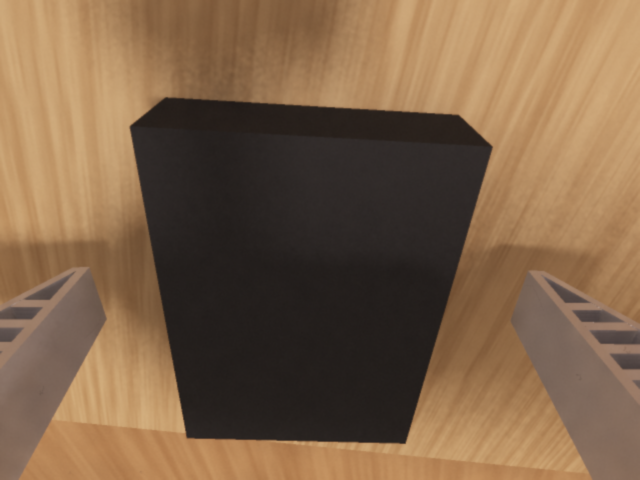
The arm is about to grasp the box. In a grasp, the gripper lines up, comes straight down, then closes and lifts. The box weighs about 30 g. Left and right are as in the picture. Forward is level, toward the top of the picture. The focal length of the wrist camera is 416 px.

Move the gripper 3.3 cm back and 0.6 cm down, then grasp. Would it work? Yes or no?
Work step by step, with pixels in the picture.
Open fingertips: [139, 368] and [482, 369]
Their height above the table: 0.8 cm
Way in: clear.
The fingers overlap it by 1.3 cm from their tips.
Width at the pads: 6.3 cm
Once gripped, the pads press on it head-on.
Weight: about 30 g
Center of mass: [304, 298], 3.0 cm horizontally from the middle of where it's gripped
The pads can hold that.
Answer: Yes

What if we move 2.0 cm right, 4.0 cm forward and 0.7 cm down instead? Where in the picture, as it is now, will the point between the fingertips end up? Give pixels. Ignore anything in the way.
[407, 121]

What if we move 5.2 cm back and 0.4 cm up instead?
[312, 437]
